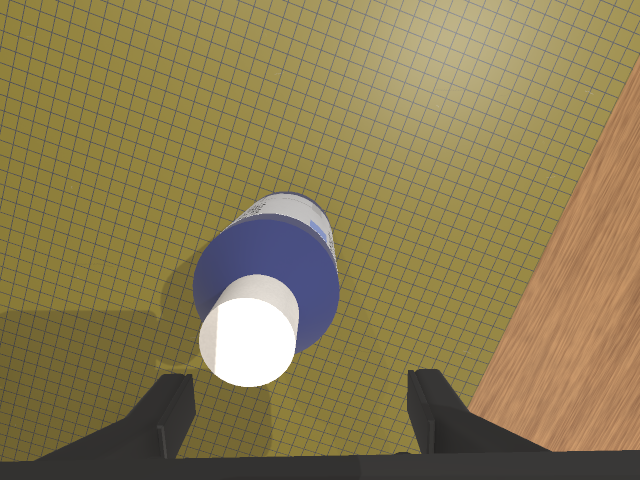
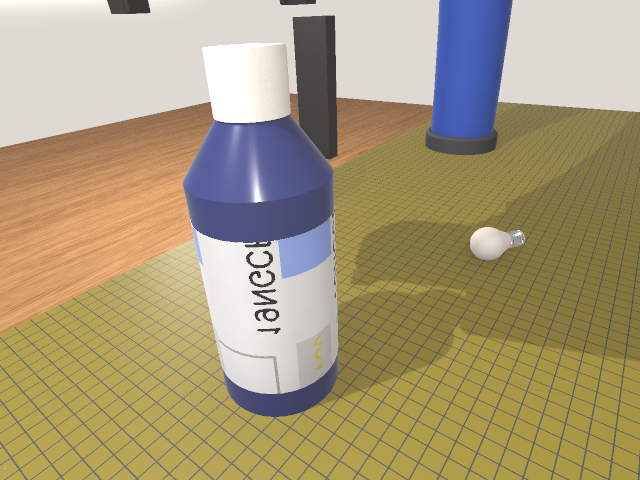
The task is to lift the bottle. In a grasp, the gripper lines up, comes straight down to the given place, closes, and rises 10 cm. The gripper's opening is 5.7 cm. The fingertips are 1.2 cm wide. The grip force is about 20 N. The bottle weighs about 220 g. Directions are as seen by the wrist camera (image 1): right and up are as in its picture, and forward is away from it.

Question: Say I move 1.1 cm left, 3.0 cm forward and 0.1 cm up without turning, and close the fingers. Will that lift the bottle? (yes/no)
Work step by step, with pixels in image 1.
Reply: Open fingertips: (189, 359) and (357, 356)
Their height above the table: 13.2 cm
Way in: clear.
The fingers overlap it by 1.8 cm from their tips.
They meet a corner or a slope.
That's too steep for friction to hold.
Answer: no
